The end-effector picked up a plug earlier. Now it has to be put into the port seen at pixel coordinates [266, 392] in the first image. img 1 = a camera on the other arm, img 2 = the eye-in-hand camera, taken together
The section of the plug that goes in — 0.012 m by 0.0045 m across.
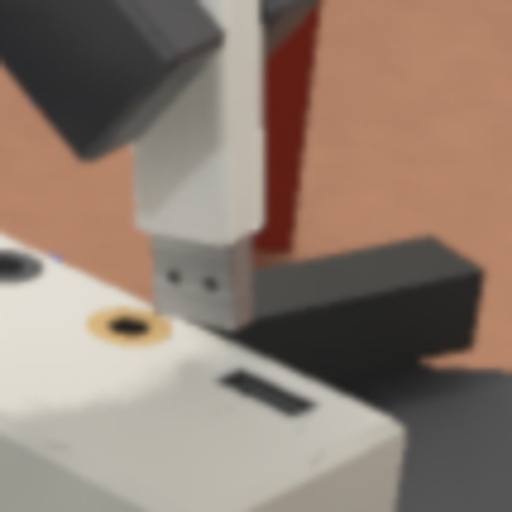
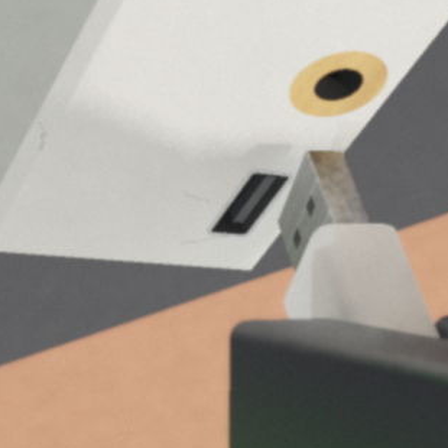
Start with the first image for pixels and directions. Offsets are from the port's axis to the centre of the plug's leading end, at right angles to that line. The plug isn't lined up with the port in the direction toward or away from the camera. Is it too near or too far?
Too far
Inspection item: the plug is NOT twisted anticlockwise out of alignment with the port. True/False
False
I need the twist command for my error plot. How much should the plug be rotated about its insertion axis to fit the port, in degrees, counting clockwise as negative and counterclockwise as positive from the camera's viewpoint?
-9°
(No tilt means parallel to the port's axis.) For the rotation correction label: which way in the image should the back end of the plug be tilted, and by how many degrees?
Right, 7°
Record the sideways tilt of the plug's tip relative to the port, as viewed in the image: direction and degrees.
Right, 7°
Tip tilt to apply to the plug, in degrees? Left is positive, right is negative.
+7°
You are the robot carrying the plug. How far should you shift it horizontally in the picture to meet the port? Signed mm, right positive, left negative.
+8.8 mm
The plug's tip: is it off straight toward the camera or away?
Toward, by 4°.
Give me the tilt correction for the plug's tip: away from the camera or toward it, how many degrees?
Away from the camera, 4°
